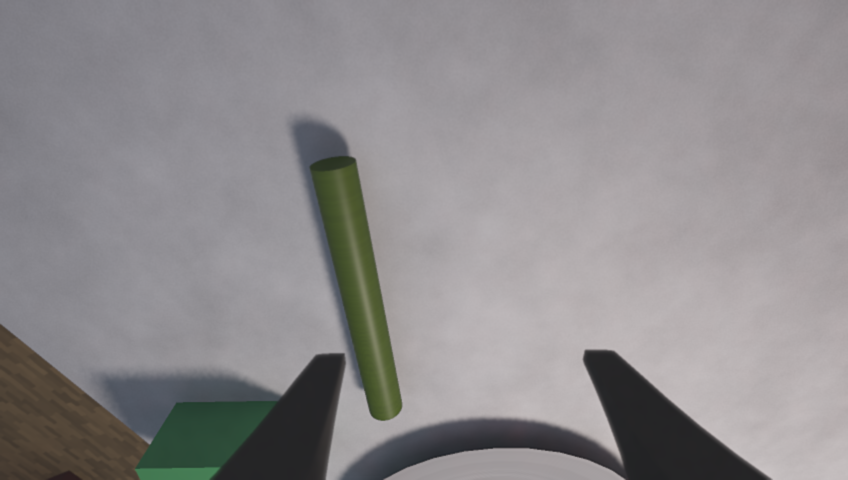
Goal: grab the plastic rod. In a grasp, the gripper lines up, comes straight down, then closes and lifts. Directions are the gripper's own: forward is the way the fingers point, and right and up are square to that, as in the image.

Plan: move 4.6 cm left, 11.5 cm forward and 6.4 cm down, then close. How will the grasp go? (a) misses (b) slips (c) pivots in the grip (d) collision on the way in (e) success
e

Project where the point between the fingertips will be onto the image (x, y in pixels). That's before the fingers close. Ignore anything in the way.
[360, 298]

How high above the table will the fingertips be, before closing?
0.7 cm

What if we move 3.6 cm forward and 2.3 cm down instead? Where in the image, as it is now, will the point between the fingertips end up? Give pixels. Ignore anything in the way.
[453, 332]

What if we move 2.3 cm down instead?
[461, 417]
